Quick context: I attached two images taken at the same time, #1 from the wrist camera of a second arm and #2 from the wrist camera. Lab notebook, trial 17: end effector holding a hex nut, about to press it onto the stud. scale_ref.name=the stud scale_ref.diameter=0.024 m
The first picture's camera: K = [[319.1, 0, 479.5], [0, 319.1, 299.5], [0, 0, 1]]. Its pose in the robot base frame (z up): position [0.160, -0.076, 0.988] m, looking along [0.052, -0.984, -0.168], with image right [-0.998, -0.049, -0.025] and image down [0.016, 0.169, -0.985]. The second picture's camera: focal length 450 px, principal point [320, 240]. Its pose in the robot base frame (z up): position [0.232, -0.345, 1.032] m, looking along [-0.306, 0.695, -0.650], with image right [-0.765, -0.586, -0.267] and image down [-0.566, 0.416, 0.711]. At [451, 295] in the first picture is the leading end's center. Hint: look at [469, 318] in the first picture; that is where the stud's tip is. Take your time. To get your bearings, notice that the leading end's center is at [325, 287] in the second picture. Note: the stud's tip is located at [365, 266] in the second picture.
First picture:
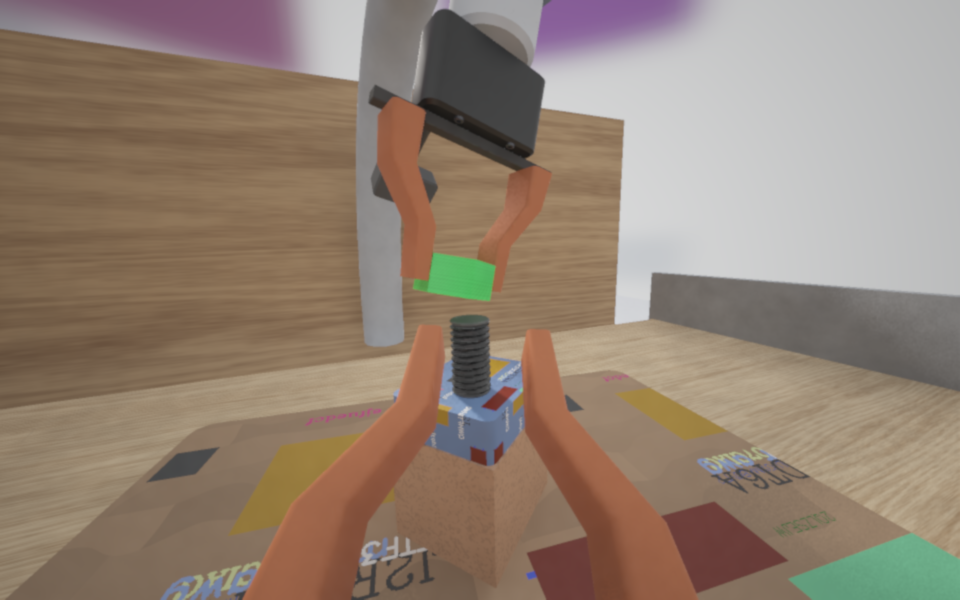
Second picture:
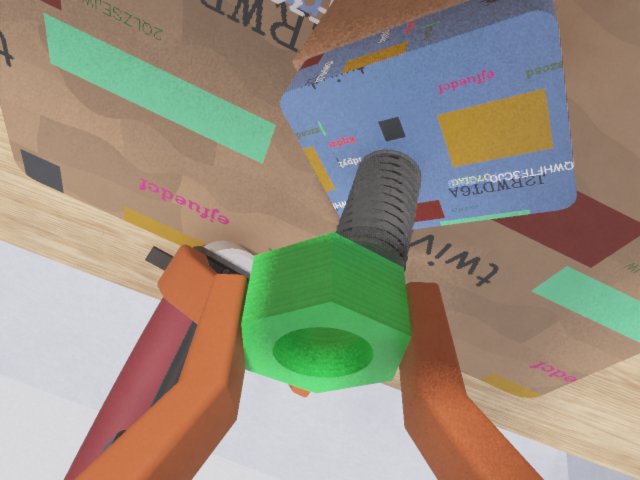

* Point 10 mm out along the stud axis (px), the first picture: [468, 301]
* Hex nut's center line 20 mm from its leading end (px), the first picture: [457, 260]
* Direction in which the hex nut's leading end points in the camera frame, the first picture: [-0.16, 0.99, 0.03]
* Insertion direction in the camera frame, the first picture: [0.03, 0.99, 0.17]
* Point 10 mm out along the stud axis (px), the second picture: [357, 292]
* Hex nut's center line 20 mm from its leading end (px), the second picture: [323, 352]
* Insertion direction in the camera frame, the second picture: [0.27, -0.71, 0.65]
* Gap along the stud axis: 14.1 mm
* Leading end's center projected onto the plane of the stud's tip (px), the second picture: [338, 249]
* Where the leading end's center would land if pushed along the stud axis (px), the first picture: [452, 319]
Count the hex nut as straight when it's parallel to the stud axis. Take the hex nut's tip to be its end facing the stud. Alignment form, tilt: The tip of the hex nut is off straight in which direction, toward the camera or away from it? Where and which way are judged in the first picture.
The tip is off straight by 7.3° toward the camera.
